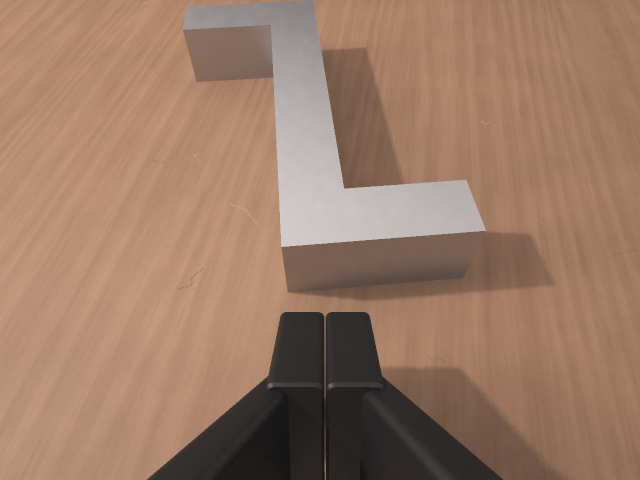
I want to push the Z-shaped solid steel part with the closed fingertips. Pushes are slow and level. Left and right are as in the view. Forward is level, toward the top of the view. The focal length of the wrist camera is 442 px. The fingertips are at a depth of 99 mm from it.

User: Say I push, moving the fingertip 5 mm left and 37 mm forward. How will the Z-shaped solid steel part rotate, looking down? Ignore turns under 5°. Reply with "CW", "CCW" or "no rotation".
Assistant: no rotation

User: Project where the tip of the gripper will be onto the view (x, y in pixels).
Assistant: [305, 232]

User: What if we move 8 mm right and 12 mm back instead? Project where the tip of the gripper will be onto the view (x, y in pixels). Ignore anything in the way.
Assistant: [364, 418]
